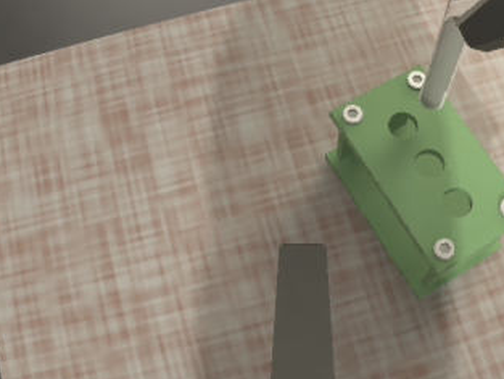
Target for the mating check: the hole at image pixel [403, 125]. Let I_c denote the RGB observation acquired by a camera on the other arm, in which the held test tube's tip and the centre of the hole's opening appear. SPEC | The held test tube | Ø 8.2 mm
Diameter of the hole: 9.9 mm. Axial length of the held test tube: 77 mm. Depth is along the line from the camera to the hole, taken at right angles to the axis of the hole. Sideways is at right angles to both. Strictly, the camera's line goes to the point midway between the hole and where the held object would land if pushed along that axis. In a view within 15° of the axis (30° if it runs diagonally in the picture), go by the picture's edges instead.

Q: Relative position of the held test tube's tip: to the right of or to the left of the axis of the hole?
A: Right
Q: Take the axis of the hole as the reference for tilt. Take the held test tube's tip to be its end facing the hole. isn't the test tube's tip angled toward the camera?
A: no
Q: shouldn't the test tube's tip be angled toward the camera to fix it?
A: yes
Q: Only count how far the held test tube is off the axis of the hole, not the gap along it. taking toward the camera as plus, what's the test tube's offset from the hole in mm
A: -6.1 mm
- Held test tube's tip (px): x=430, y=101
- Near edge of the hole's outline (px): x=398, y=138
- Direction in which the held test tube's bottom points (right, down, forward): [0.00, 0.46, 0.89]
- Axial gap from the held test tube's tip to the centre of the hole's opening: 10.2 mm
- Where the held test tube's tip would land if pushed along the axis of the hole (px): x=425, y=115
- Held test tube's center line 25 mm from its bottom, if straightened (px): x=444, y=59
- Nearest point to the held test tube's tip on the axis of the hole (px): x=407, y=111
